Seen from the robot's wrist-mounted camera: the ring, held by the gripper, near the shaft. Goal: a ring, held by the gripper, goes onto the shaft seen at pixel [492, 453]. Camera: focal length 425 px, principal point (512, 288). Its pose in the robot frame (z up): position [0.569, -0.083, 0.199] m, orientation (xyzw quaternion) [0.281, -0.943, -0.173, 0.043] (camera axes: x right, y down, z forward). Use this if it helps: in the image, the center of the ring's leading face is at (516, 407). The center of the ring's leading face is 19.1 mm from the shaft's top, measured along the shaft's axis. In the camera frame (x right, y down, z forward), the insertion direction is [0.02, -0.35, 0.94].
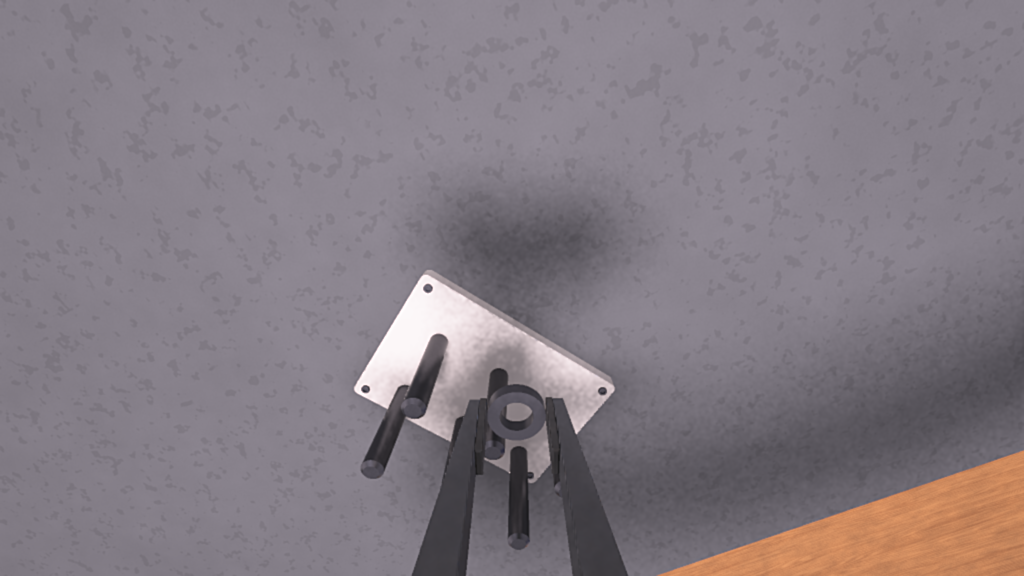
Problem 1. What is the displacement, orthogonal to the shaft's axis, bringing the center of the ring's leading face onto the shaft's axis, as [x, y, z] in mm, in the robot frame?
[-11.5, 34.8, 0.0]
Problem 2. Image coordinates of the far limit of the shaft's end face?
(492, 459)
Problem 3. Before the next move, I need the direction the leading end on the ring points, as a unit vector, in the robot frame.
[0.02, 0.00, -1.00]
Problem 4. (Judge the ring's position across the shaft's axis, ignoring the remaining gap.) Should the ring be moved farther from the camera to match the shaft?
Yes
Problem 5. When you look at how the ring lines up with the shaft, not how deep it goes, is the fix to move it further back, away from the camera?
Yes
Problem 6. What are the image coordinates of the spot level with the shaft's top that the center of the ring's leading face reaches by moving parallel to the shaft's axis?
(516, 375)
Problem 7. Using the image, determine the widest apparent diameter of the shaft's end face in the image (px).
16 px
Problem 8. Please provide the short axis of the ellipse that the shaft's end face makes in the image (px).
13 px
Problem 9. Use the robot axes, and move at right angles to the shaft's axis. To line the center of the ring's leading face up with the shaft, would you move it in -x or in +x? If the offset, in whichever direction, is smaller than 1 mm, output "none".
-x
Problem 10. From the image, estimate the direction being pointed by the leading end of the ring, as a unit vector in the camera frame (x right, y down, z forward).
[0.00, -0.36, 0.93]
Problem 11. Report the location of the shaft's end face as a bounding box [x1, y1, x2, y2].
[484, 446, 500, 459]
